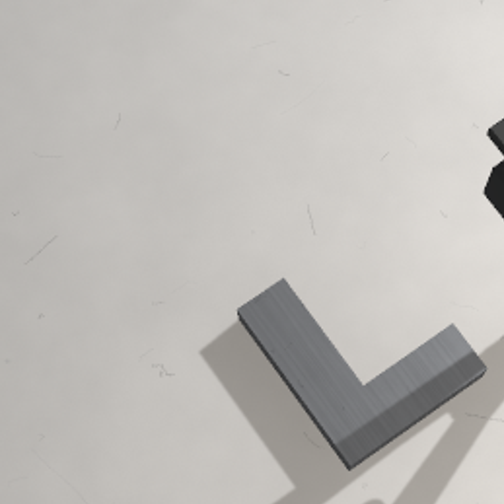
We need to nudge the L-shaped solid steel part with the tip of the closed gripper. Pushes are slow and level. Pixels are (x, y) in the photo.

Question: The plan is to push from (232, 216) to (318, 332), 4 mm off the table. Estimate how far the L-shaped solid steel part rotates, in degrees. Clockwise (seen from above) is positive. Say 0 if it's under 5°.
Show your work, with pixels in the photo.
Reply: In the photo, it goes mostly down.
The center of mass is at (355, 376).
The push's line passes through the center of mass.
Pushing down, through the center of mass, slides it with almost no turn.
Answer: 0
